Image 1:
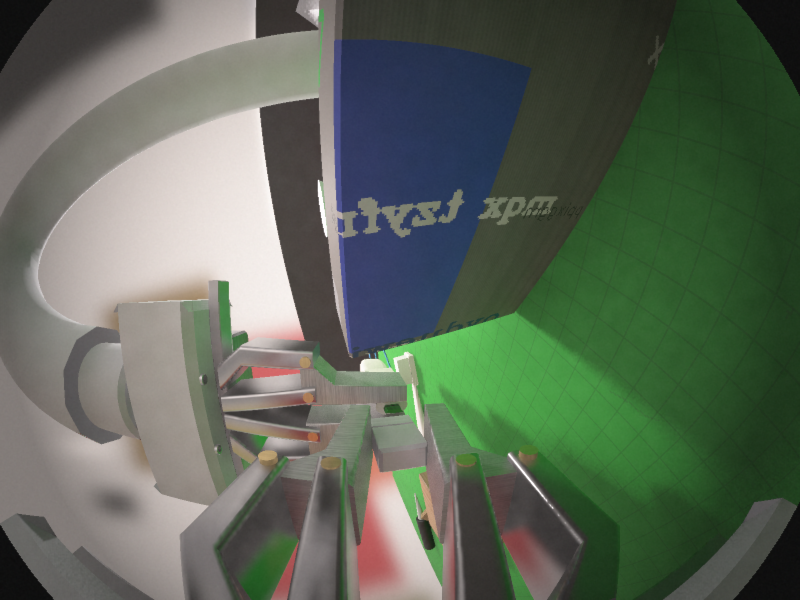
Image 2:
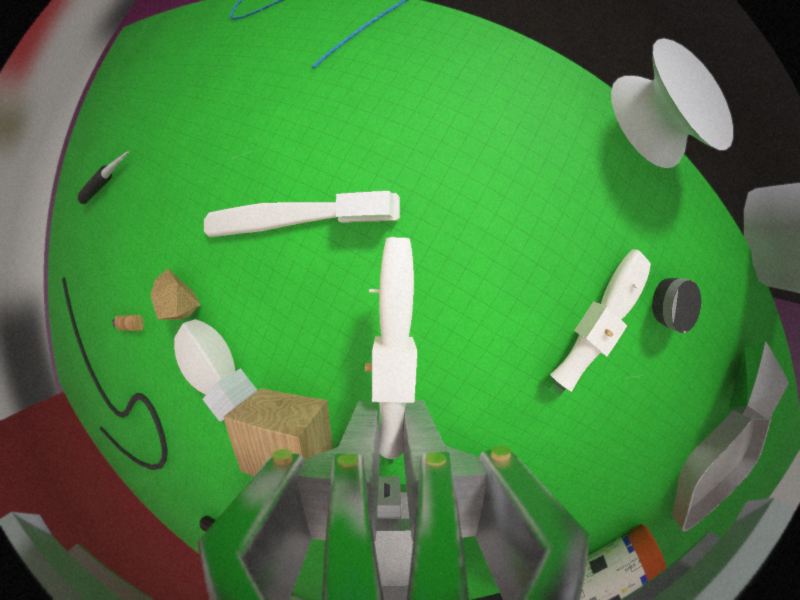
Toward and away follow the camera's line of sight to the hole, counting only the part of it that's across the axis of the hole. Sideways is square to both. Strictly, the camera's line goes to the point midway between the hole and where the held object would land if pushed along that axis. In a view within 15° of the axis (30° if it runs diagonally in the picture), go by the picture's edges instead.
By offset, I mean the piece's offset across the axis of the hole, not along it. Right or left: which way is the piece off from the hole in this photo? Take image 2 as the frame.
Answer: It's off to the right.
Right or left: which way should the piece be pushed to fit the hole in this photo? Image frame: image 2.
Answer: It should be pushed to the left.
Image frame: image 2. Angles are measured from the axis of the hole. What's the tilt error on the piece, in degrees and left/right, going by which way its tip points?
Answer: 2° left
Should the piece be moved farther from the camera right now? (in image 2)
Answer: No
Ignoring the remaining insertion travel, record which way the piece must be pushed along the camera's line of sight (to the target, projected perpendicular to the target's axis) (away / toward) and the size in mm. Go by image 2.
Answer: Toward, 4.7 mm
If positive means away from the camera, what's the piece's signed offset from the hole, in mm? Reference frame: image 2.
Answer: +4.7 mm
